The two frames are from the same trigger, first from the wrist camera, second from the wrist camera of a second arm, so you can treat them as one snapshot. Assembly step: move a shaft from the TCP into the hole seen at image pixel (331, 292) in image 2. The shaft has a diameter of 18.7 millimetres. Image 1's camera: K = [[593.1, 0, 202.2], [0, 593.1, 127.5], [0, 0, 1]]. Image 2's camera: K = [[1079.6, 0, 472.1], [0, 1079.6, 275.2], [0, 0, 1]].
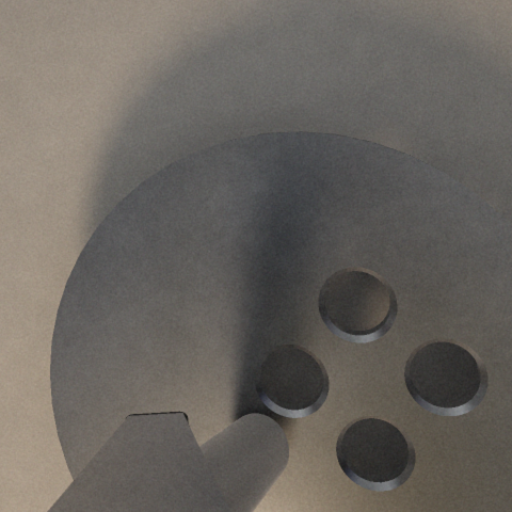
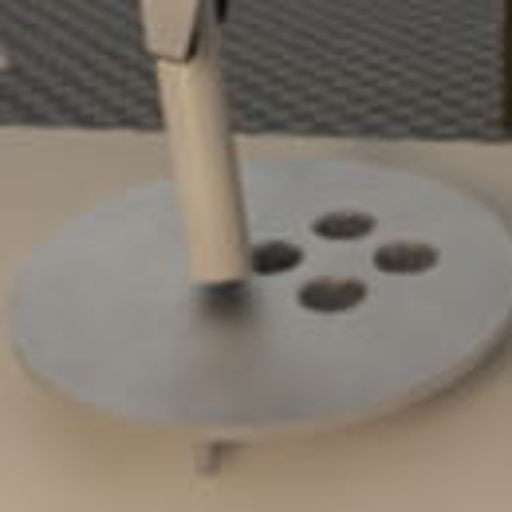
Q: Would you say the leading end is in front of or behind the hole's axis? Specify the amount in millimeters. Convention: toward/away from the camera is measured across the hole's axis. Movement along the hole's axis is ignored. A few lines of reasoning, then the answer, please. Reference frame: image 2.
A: Image 2: leading end at [223, 274], hole at [331, 292]
Image 1: leading end at [257, 448], hole at [375, 453]
Let g be the gap along the axis, d the offset away from image 2's camera, and s the offset to the right in image 2
s ≈ -31.8 mm
In image 2 it looks 8.2 mm out along the axis: 0.85 g + 0.53 d + 0.03 s = 8.2
In image 1 it looks -1.3 mm out along the axis: 0.5 g - 0.85 d - 0.17 s = -1.3
Solving: g = 4.3 mm, d = 10.4 mm
Final answer: Behind, 10.4 mm

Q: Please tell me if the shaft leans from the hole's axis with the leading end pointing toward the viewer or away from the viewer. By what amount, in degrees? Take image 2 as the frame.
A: Toward, 18°

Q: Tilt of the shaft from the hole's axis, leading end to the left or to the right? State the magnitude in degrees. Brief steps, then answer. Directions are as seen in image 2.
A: Leading end at [223, 274]
50 mm back along its center line: [197, 109]
If it were straight, that would be at [202, 122]
The difference has a component of 6.6 px to the left
At about 3.57 px/mm, that's 6.6 / 3.57 = 1.8 mm
Its back end leans asin(1.8 / 50) = 2° that way, so its leading end points to the right
Final answer: Right, 2°

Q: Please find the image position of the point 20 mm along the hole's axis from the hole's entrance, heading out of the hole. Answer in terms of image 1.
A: [380, 498]

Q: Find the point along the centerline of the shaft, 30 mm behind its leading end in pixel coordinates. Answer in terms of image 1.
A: [227, 477]

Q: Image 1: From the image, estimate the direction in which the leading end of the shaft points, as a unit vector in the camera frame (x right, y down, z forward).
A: [0.33, 0.25, 0.91]

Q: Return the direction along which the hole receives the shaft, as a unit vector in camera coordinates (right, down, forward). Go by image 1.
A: [0.22, -0.04, 0.98]

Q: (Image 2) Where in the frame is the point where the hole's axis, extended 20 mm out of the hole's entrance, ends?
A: [327, 235]

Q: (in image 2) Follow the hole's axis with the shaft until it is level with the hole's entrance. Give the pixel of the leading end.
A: [224, 286]

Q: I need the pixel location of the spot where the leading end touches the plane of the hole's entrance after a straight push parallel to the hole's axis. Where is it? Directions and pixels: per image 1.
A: [259, 439]

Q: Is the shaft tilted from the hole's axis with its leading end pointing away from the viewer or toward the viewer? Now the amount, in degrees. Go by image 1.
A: Away, 16°

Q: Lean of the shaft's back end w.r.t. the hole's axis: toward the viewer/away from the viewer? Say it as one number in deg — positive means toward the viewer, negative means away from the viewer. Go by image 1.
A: 16
